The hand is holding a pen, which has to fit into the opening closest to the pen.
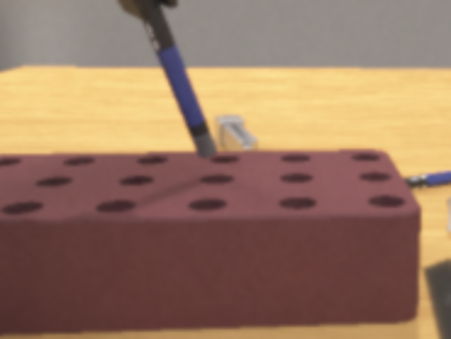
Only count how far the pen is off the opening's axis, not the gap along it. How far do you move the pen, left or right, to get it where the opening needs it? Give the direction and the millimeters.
3 mm right
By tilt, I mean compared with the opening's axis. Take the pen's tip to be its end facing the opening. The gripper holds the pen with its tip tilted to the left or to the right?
The tip is tilted to the right.
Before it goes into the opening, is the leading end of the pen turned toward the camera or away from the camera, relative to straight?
away
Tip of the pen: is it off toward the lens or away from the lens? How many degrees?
Away from the lens, 10°
